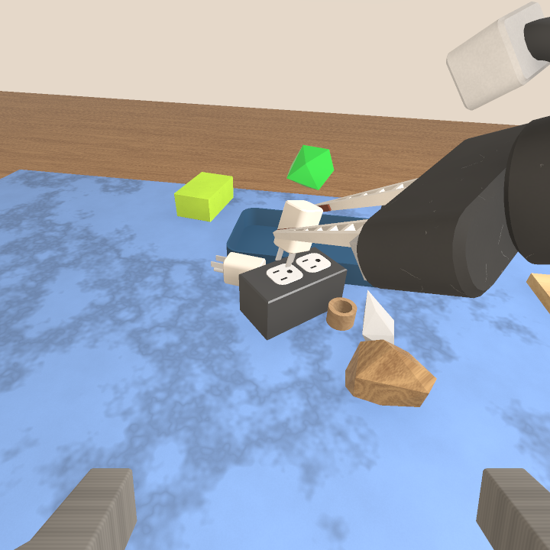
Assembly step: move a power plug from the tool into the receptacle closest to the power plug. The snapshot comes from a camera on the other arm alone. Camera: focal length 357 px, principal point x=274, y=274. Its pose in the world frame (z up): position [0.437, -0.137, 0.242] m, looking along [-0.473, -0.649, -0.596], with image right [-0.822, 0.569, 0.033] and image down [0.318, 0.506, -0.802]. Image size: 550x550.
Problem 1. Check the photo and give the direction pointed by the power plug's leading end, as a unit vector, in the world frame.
[0.29, 0.01, -0.96]

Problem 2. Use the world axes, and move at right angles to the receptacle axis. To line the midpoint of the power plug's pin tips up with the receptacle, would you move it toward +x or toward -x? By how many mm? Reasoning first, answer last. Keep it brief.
Move to the right ≈ -1.1 mm, along [-0.79, 0.62, 0.00]
Move further from the camera ≈ -3.4 mm, along [-0.62, -0.79, 0.00]
x: -1.1 × -0.79 + -3.4 × -0.62 = 3.0 mm
=> 3.0 mm +x

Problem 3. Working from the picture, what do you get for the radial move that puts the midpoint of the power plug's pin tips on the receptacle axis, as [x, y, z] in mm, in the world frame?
[3.0, 2.0, 0.0]

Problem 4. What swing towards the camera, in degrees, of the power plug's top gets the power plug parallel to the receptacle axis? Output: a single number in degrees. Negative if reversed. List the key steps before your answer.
If it were straight, the power plug would be seen about 55° from end-on
It's seen about 67° from end-on
Its top leans 67 - 55 = 12° further from the camera, so its leading end points nearer to the camera
=> 12

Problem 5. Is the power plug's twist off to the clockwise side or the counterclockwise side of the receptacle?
counterclockwise

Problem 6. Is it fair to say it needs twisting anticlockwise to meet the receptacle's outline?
No

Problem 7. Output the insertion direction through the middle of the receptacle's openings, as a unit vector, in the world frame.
[0.00, 0.00, -1.00]

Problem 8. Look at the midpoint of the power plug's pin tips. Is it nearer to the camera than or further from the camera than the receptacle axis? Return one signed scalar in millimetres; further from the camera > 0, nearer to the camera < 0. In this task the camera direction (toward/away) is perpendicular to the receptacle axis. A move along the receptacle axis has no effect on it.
3.4

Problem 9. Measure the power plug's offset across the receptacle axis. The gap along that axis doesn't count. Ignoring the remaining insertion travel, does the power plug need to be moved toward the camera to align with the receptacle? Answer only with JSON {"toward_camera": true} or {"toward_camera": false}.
{"toward_camera": true}

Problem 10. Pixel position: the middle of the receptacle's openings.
x=284, y=273

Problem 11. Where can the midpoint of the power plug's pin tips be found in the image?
x=286, y=262

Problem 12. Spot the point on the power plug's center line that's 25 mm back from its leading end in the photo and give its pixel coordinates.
x=294, y=238

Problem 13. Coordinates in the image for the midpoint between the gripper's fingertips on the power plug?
x=294, y=221

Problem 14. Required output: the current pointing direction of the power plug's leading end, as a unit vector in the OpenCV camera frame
[-0.27, 0.86, 0.43]

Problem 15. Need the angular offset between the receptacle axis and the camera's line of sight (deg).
54

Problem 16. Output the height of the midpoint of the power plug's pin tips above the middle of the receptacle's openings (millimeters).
9.9

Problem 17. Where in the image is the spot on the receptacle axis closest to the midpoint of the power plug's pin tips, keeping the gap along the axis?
x=285, y=264

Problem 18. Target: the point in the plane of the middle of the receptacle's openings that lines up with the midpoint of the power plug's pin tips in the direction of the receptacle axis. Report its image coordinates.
x=285, y=271
